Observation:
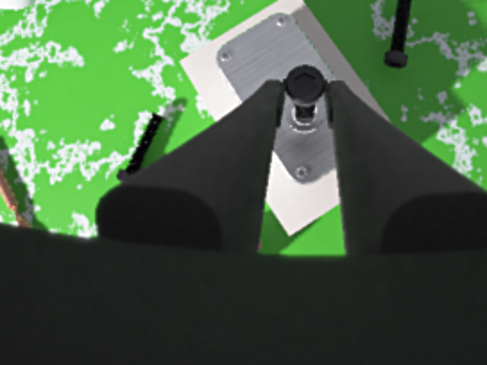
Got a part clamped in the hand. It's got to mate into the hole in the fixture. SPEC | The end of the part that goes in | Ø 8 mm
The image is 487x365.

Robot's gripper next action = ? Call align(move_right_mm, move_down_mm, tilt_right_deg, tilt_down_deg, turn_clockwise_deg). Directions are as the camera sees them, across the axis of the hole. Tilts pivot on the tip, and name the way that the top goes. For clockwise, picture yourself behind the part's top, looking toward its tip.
align(0.0, 0.0, 0, 0, 0)
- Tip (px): (304, 108)
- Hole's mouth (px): (304, 113)
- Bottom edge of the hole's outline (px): (304, 123)
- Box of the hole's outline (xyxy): [294, 103, 314, 123]
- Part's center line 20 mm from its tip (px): (304, 97)
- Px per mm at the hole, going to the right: 2.5
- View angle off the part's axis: 11 degrees

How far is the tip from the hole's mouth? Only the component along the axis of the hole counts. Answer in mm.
Unclear when looking along the axis: roughly 1 to 21 mm. A side view would help.
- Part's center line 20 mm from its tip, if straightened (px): (304, 97)
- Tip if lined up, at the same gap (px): (304, 108)
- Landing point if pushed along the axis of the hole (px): (304, 113)
